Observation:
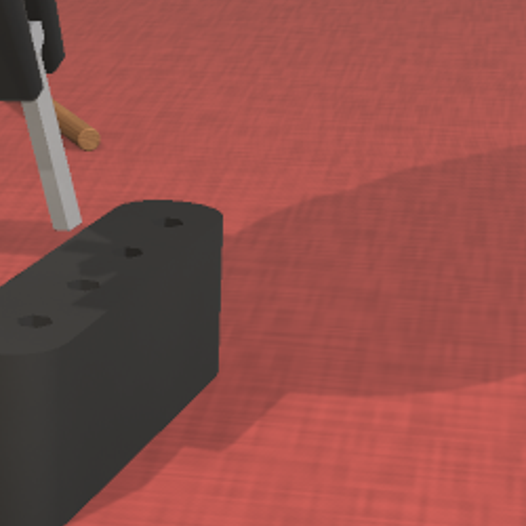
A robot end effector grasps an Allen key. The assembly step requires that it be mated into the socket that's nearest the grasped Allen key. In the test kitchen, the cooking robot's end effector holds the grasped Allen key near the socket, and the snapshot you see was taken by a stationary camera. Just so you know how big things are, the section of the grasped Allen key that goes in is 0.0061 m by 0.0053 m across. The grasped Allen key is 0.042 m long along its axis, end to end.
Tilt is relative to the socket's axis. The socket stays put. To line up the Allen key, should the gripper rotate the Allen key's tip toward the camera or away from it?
Rotate the tip 18° toward the camera.

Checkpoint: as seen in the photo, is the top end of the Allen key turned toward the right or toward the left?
left

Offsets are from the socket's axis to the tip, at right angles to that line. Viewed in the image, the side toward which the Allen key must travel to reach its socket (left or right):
Right

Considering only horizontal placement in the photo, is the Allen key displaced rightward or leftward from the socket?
It's displaced leftward.
